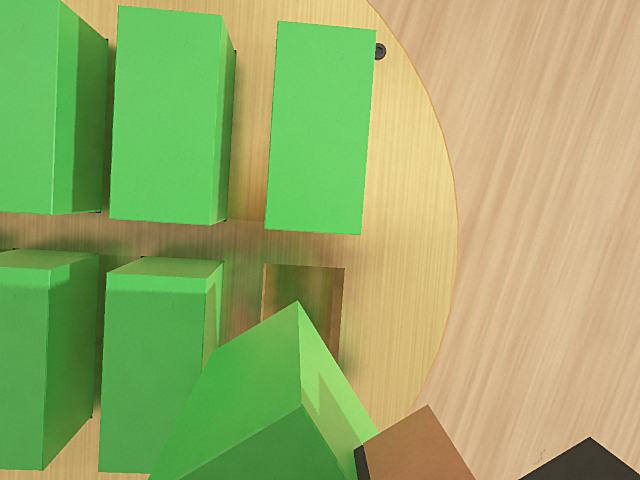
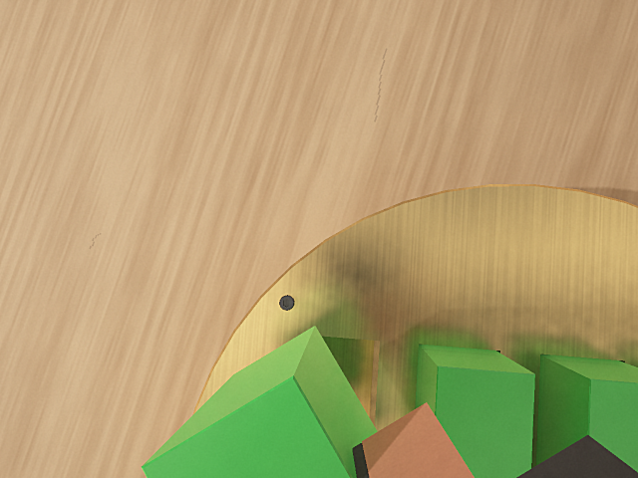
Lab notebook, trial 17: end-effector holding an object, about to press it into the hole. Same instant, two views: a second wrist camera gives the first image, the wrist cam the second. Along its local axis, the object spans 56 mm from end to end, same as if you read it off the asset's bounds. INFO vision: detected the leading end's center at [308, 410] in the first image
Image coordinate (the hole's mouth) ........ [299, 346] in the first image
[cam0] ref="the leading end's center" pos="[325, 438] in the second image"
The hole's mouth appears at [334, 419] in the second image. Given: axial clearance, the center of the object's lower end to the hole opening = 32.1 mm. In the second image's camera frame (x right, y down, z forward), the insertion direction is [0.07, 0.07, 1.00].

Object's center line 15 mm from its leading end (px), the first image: [310, 442]
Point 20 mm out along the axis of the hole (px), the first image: [301, 369]
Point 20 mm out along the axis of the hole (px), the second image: [332, 444]
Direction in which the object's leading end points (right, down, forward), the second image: [0.05, 0.08, 1.00]
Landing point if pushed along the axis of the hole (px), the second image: [330, 400]
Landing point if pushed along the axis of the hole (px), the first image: [303, 364]

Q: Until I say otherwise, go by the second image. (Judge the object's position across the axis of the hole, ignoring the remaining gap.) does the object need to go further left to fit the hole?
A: no

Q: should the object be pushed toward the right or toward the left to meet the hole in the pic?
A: toward the right

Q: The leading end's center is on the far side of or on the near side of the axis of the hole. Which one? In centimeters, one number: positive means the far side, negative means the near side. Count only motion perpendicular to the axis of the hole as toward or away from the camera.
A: -0.5

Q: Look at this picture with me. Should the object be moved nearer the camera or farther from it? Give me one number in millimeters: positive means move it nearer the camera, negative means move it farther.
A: -5 mm

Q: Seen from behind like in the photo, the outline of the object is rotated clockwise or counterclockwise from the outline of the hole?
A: counterclockwise

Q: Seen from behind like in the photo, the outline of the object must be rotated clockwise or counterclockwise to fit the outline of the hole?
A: clockwise

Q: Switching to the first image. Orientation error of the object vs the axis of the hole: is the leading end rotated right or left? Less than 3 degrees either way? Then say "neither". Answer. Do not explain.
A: neither

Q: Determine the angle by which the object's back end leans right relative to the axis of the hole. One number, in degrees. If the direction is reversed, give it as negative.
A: -1
